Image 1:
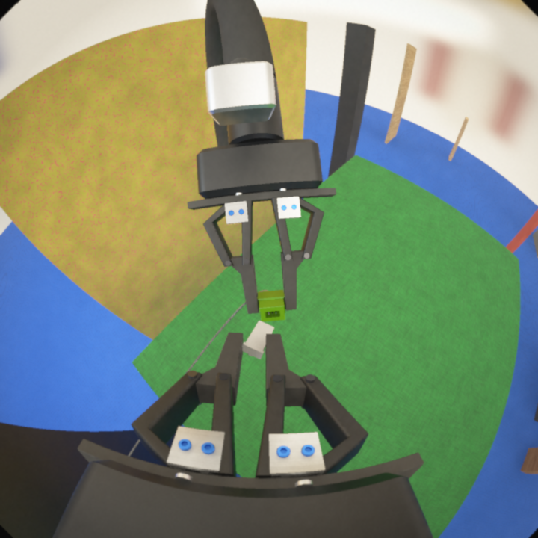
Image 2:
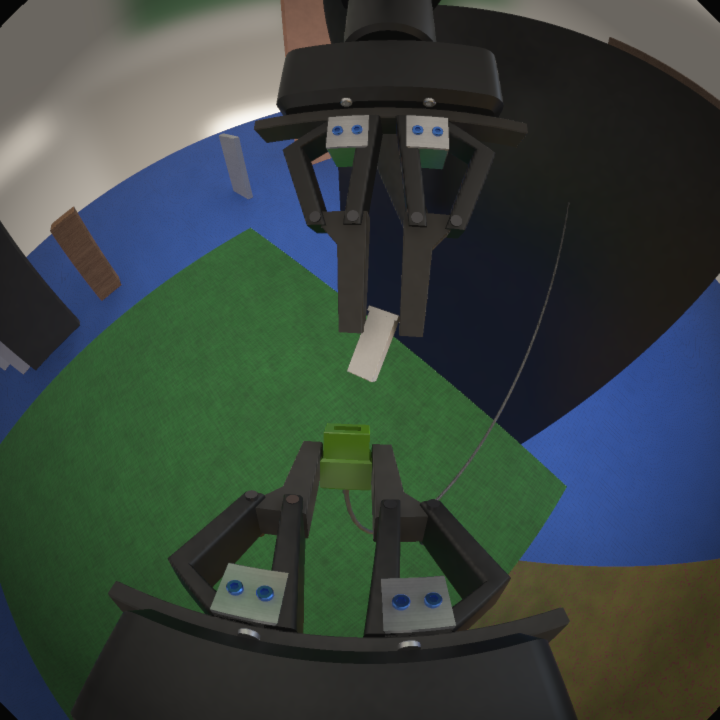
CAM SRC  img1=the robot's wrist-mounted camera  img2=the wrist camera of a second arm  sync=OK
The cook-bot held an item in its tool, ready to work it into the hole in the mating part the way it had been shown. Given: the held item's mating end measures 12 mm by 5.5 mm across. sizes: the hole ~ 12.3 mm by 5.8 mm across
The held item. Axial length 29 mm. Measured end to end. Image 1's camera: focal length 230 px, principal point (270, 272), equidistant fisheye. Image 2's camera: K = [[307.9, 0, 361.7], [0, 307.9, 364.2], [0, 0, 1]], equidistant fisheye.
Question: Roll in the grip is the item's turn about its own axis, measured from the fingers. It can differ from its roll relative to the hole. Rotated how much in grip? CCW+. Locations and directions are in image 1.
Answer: -16°
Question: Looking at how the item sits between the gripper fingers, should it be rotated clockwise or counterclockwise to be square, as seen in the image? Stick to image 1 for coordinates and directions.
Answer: Counterclockwise
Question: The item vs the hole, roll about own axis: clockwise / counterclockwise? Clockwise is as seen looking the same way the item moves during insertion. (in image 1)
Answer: Clockwise
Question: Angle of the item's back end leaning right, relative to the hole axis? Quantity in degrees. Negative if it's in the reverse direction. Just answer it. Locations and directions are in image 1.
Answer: -18
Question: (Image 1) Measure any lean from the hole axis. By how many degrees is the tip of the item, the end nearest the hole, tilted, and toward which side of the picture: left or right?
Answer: 18° to the right
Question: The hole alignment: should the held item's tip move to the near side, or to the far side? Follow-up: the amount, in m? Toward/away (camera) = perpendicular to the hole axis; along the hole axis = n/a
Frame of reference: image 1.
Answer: 0.0056 m to the far side
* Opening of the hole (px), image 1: (272, 314)
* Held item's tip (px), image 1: (265, 326)
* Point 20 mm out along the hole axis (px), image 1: (273, 328)
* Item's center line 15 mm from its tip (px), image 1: (258, 338)
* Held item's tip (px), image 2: (361, 376)
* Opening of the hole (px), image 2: (347, 428)
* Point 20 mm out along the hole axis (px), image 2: (348, 385)
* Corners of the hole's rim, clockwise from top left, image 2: (334, 425), (361, 426), (361, 430), (333, 429)
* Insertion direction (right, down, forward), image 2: [-0.04, 0.99, 0.11]
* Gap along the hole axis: 0.0250 m
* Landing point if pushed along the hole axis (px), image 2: (359, 432)
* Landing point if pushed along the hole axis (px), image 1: (265, 308)
